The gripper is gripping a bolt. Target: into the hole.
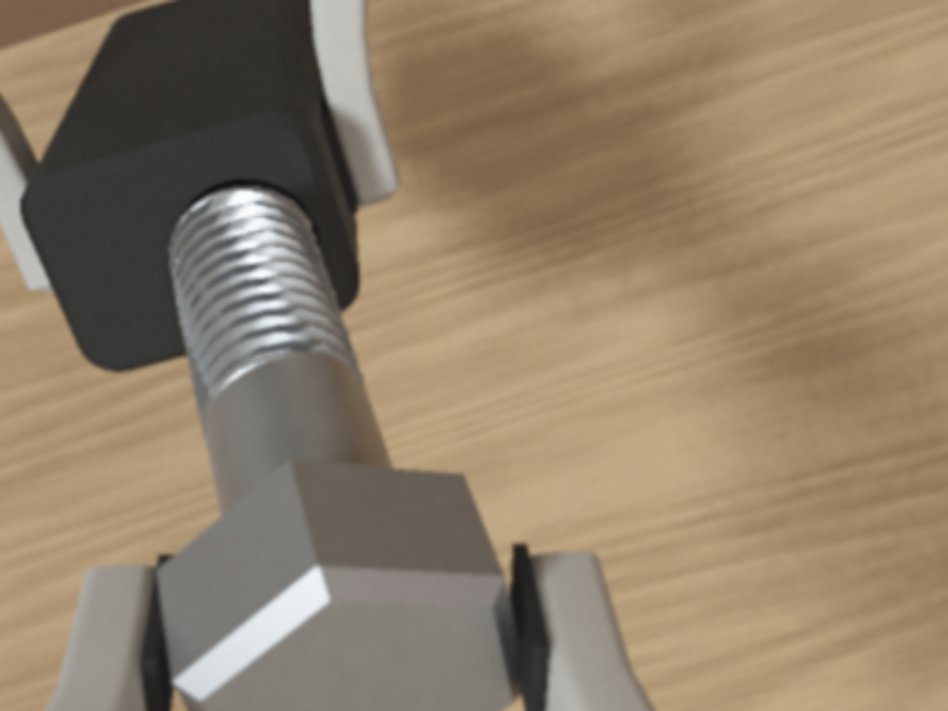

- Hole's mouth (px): (247, 246)
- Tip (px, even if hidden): (240, 246)
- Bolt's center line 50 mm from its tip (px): (311, 508)
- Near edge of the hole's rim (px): (256, 179)
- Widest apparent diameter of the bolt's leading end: 134 px
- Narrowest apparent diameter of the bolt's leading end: 110 px
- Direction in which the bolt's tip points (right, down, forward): [-0.24, -0.63, 0.74]

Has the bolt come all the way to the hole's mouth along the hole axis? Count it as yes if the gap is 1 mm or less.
No
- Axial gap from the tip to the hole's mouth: 11.9 mm
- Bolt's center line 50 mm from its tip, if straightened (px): (214, 444)
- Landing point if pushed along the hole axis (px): (244, 212)

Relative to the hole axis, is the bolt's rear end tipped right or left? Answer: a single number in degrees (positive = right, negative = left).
+13

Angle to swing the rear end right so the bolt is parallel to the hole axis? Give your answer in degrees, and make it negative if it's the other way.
-13

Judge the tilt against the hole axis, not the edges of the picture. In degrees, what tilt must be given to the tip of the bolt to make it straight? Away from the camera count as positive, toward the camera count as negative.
+9°

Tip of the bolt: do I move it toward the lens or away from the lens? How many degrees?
Away from the lens, 9°

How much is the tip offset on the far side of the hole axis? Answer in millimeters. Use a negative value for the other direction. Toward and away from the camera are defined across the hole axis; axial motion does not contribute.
-5.3

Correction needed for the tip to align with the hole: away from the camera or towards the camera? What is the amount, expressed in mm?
Away, 5.3 mm
